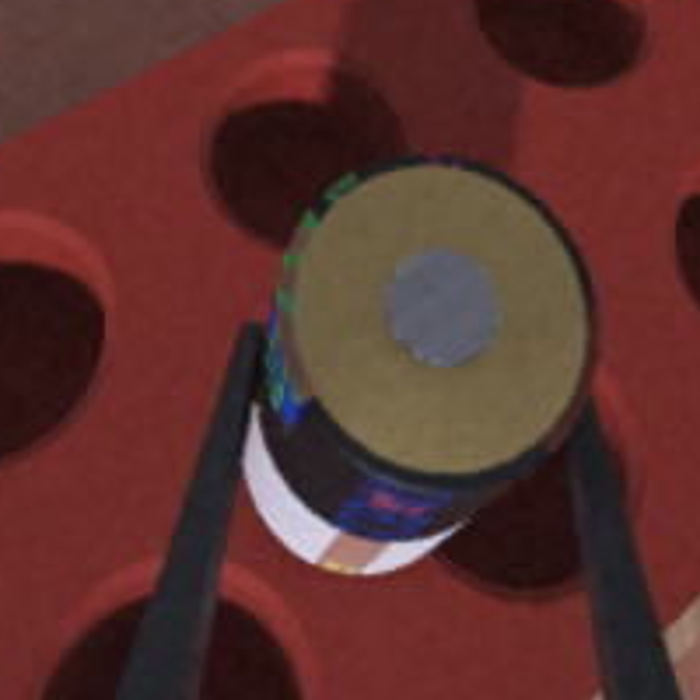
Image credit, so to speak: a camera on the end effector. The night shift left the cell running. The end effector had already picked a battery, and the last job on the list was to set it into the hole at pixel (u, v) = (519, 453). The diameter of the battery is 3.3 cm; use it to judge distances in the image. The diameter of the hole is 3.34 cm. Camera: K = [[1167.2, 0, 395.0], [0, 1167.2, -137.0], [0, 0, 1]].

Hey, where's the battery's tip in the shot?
[360, 438]
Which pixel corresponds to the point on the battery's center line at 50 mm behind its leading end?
[422, 338]
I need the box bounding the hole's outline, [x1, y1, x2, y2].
[405, 335, 631, 587]
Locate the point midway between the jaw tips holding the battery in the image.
[407, 337]
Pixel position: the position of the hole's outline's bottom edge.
[527, 587]
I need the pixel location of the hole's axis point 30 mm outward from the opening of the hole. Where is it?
[568, 394]
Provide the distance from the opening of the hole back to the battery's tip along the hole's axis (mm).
3.5 mm
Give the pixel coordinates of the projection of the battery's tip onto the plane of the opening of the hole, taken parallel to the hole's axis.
[357, 444]
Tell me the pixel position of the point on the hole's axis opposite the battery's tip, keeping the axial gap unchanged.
[524, 447]
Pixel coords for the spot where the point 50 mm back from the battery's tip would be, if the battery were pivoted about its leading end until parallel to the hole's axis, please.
[407, 321]
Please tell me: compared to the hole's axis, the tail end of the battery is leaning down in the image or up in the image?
Down
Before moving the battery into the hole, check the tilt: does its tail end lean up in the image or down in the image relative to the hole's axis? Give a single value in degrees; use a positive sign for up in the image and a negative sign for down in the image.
-2
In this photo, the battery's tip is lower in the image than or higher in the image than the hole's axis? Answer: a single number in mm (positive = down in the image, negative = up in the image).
-0.5
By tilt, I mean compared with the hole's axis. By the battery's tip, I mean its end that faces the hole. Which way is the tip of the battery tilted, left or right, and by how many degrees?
Left, 2 degrees
